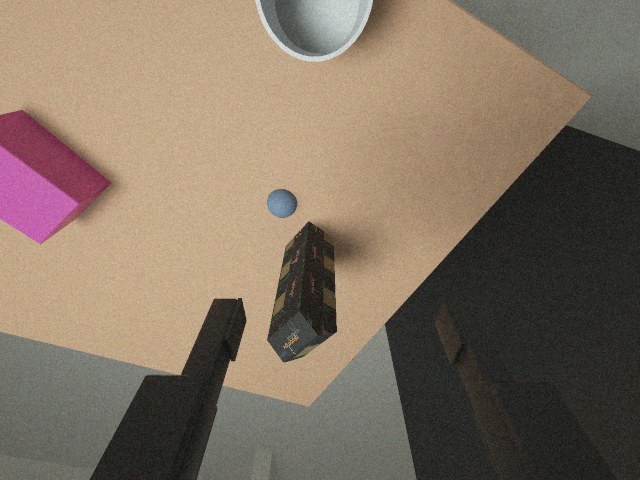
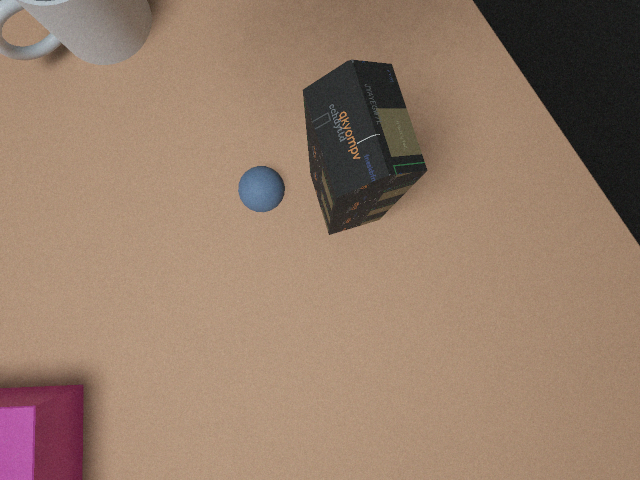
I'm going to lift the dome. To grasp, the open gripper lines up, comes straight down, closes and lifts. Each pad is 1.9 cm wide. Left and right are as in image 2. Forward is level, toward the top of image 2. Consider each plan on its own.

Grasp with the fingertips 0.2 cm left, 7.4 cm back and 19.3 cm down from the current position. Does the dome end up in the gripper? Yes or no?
No

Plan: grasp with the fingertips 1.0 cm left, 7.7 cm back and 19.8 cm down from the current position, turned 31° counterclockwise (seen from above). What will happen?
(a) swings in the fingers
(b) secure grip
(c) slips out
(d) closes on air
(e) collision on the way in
c

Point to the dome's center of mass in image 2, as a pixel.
(260, 187)

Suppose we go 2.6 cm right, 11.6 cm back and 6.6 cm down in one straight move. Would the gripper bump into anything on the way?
Yes

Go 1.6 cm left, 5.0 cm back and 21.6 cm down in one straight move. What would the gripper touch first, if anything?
The table

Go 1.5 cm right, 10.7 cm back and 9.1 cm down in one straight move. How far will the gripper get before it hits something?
About 13.3 cm
